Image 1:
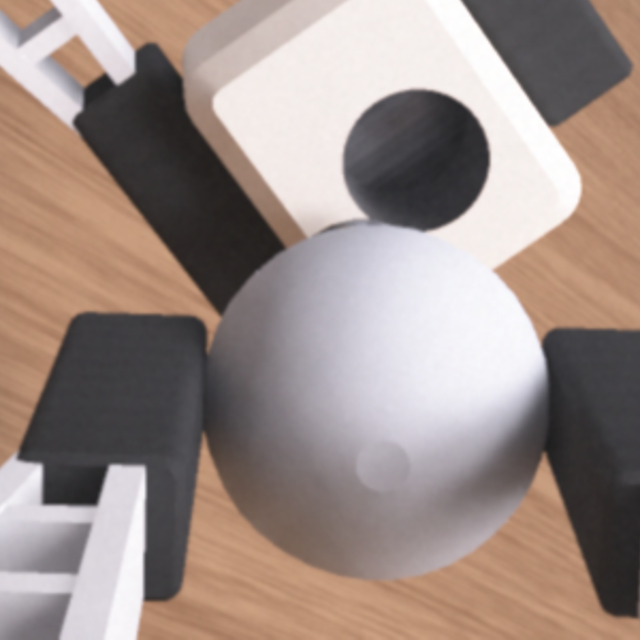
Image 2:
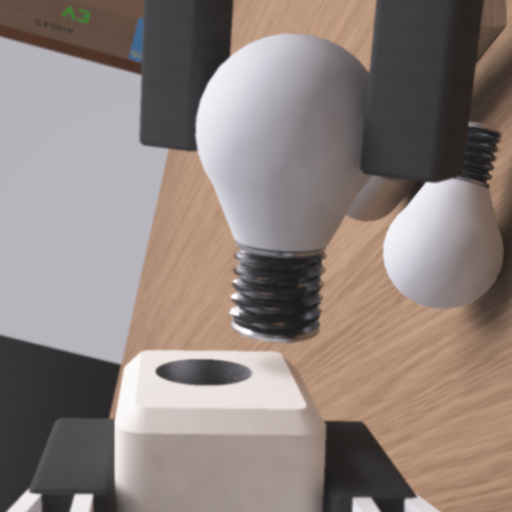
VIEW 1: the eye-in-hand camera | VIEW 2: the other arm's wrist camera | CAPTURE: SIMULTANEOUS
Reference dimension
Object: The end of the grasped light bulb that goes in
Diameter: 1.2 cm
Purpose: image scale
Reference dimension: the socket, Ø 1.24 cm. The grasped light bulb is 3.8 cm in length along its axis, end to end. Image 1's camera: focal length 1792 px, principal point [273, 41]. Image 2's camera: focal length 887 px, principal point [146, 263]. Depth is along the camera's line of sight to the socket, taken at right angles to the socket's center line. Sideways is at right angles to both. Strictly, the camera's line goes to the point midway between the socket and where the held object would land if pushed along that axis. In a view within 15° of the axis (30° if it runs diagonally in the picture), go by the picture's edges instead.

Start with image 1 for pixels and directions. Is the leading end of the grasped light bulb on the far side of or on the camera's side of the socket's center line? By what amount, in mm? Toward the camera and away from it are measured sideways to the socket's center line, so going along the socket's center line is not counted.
far side, 6.5 mm
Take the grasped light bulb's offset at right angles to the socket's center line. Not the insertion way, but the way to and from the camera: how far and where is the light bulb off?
6.5 mm too far from the camera
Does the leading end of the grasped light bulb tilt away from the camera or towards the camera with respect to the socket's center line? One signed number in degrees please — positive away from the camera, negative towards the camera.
+5
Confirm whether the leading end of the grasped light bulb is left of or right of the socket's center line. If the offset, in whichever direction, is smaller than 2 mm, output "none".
left
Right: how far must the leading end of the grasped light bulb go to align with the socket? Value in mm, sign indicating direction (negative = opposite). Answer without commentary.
+8.2
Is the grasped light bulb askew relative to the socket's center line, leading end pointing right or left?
right
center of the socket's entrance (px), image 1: [416, 161]
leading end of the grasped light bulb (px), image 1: [360, 286]
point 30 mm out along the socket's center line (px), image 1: [482, 284]
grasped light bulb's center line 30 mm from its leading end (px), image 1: [377, 420]
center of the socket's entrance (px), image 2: [203, 371]
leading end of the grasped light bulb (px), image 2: [274, 329]
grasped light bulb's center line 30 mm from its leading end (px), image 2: [291, 97]
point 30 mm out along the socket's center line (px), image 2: [207, 133]
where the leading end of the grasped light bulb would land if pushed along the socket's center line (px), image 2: [273, 362]
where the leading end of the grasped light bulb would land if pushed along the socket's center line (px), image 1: [354, 268]
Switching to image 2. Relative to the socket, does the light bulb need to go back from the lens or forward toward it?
Forward toward the lens, 5.3 mm.
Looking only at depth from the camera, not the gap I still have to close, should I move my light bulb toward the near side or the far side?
Toward the near side.
